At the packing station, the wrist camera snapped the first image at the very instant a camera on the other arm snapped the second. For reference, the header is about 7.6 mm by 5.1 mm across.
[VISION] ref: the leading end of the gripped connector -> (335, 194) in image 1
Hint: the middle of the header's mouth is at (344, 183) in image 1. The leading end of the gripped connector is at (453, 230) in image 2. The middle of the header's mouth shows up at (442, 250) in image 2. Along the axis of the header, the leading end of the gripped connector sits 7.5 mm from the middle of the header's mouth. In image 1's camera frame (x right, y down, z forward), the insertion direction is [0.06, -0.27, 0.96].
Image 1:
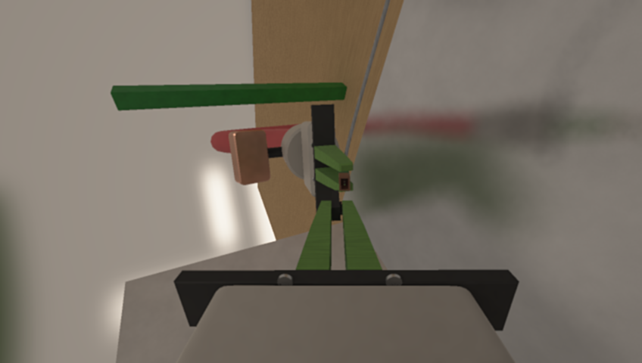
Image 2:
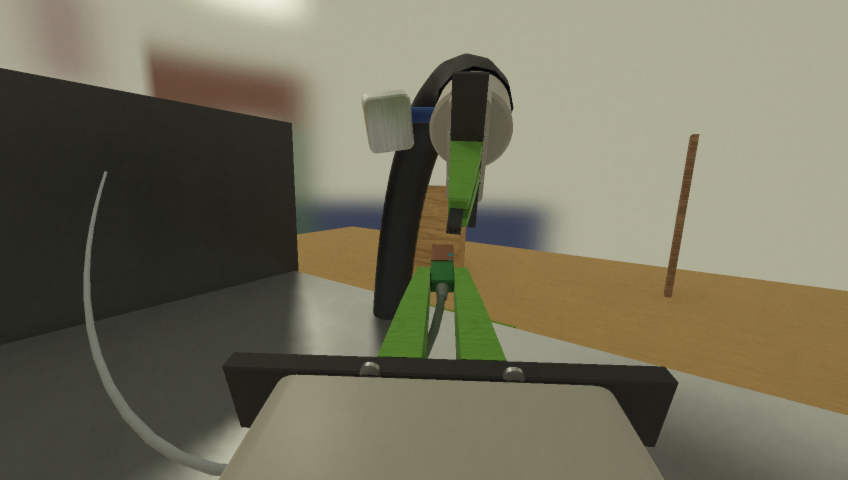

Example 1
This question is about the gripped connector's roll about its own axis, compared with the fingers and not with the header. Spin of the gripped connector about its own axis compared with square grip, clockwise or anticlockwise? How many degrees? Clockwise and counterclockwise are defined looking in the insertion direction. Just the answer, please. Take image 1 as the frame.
Anticlockwise, 3 degrees
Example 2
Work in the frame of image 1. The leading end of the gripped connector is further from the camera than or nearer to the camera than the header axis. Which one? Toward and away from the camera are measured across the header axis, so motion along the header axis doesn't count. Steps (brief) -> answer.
Image 1: tip at (335, 194), header at (344, 183)
Image 2: tip at (453, 230), header at (442, 250)
Let g be the gap along the axis, d the offset away from image 1's camera, and s the offset to the right in image 1
s ≈ -6.2 mm
In image 1 it looks 6.6 mm out along the axis: 0.28 g + 0.96 d + 0.06 s = 6.6
In image 2 it looks 9.5 mm out along the axis: 0.65 g - 0.02 d - 0.76 s = 9.5
Solving: g = 7.5 mm, d = 5.1 mm
=> Further
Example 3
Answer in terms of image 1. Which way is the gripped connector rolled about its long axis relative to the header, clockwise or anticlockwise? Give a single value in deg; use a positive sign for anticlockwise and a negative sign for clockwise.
3
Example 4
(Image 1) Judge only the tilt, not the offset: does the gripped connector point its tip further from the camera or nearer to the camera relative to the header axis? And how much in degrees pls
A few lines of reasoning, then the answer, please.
Tip at (335, 194)
20 mm back along its center line: (335, 209)
If it were straight, that would be at (335, 206)
The difference has a component of 3.6 px further from the camera
At about 1.63 px/mm, that's 3.6 / 1.63 = 2.2 mm
Its tail end leans asin(2.2 / 20) = 6° that way, so its tip points nearer to the camera
=> Nearer, 6 degrees
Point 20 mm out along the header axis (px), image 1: (345, 193)
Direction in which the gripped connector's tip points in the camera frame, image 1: [0.05, -0.37, 0.93]
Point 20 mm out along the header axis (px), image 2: (442, 225)
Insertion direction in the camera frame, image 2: [-0.05, 0.63, -0.78]
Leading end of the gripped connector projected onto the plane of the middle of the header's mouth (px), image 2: (453, 240)
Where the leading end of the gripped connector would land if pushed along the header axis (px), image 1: (335, 191)
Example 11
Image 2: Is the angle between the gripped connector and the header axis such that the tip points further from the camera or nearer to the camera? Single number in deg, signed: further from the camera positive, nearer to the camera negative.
-1
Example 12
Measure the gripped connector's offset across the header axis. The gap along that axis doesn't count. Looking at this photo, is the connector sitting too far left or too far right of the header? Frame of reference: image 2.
It's sitting too far right.
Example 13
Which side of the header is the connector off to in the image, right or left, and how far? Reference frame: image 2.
Right, 5.3 mm
